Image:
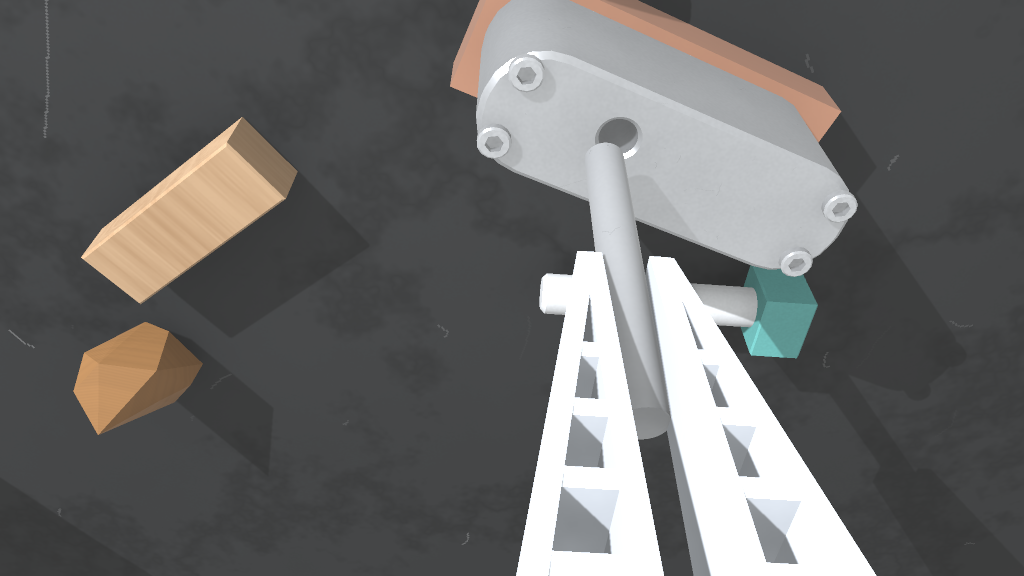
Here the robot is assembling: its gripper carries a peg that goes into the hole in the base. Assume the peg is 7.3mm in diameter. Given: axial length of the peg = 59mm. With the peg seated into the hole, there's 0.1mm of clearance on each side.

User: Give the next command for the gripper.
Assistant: Tilt the peg's rear end 8 degrees toward the viewer, pivoting on its tip. Move the peg 3.4 mm to the right. Then push it straight in.

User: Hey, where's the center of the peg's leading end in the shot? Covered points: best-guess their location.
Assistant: (604, 159)

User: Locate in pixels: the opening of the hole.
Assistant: (618, 138)

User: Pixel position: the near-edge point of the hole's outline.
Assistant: (615, 121)

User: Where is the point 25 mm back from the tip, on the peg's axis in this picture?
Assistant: (617, 250)

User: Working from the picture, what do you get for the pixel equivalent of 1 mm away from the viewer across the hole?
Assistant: 4.7

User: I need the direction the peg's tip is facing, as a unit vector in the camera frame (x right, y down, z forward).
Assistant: [-0.01, -0.71, 0.71]

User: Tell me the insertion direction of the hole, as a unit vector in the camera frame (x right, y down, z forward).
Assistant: [0.00, -0.60, 0.80]

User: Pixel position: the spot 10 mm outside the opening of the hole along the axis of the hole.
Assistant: (624, 164)

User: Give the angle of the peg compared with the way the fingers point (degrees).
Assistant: 9 degrees

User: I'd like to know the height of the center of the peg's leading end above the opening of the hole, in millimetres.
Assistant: 5.6 mm

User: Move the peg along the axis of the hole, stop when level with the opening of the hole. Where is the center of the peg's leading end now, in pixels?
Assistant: (601, 145)
